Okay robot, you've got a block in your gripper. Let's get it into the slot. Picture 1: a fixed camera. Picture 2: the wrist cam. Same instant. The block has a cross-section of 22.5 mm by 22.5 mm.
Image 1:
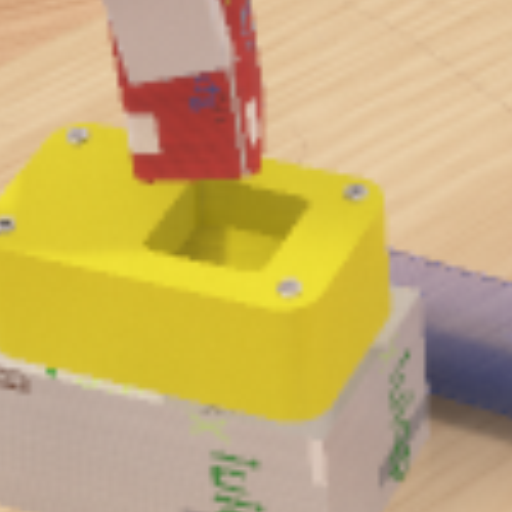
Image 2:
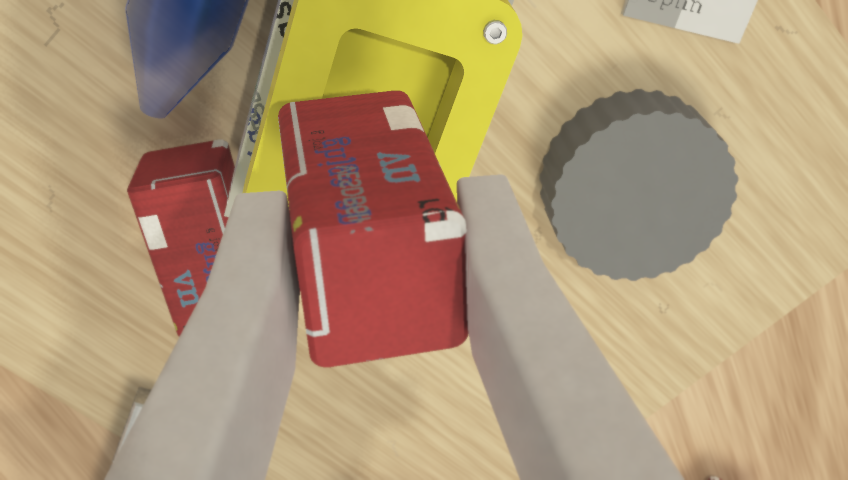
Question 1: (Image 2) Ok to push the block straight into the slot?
No. Tilt the block's tail end 5.5° to the left, pivoting on its tip. Twist it 21.8° clockwise, as seen from its tail end. Shift the block 7.7 mm to the right and 4.1 mm nearer to the camera. Then guide it straight in.
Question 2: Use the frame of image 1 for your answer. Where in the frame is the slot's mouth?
(227, 223)
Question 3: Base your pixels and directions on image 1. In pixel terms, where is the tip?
(200, 141)
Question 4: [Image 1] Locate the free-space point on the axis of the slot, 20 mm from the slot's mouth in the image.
(218, 131)
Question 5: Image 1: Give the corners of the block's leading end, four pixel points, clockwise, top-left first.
(146, 107), (260, 100), (256, 177), (139, 183)
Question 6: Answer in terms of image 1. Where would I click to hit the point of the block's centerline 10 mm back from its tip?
(194, 98)
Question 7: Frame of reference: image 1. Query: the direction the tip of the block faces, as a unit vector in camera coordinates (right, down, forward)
[0.10, 0.76, 0.64]
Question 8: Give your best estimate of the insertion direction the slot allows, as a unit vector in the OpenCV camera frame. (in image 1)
[0.06, 0.82, 0.57]
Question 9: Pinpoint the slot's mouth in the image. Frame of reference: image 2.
(387, 102)
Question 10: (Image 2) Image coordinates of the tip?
(349, 154)
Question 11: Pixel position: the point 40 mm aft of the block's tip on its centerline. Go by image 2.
(382, 279)
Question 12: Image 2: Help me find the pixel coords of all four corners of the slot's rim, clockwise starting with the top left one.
(344, 24), (468, 62), (427, 174), (308, 142)
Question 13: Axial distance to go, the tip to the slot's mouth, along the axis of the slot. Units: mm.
12.5 mm
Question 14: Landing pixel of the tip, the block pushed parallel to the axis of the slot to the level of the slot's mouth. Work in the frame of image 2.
(348, 126)
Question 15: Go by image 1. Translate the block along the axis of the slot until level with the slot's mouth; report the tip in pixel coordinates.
(206, 198)
